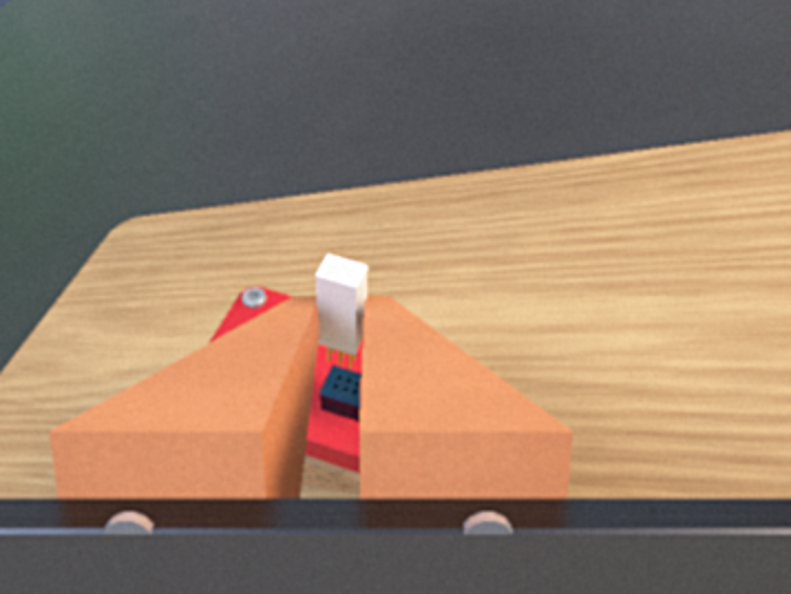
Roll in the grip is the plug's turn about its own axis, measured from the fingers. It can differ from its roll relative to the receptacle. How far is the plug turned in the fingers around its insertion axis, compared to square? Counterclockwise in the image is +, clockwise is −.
-20°

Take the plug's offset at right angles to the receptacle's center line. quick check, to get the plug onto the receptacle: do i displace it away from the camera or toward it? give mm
away from the camera, 3 mm

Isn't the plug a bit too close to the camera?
Yes

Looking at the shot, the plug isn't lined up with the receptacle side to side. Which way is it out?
Left

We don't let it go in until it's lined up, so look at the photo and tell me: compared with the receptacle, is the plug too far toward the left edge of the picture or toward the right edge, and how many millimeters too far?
Toward the left edge, 1 mm

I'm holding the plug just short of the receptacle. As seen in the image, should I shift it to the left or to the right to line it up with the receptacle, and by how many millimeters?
To the right, 1 mm

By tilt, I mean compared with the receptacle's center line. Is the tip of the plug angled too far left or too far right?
Too far left
